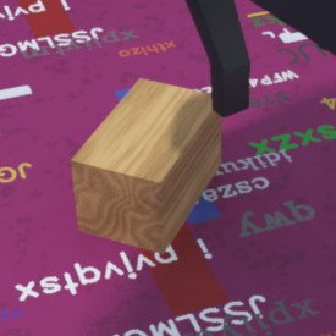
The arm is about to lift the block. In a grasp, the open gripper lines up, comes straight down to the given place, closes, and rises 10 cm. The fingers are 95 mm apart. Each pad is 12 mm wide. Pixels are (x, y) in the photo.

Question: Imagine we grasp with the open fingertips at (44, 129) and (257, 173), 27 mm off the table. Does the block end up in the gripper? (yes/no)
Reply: yes
